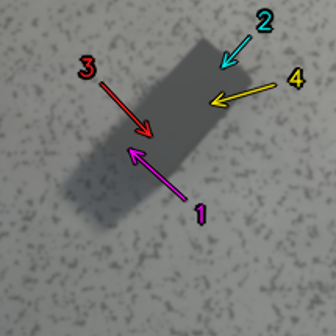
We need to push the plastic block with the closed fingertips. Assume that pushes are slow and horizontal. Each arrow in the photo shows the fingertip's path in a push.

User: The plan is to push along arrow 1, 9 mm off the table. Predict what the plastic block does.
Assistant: It slides, and turns clockwise by about 30° (seen from above).
